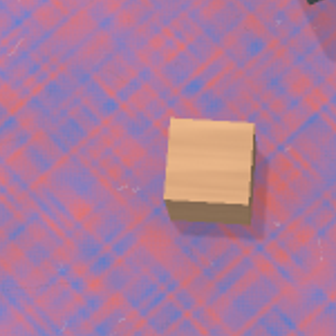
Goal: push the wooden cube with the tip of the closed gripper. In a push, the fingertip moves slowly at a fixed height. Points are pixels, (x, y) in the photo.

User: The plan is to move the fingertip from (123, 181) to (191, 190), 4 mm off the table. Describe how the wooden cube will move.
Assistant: It slides, and turns counterclockwise by about 25° (seen from above).

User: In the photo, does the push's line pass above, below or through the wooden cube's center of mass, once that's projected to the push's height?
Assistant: Below it

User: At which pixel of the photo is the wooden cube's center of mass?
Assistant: (211, 172)

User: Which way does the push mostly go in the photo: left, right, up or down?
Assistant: right
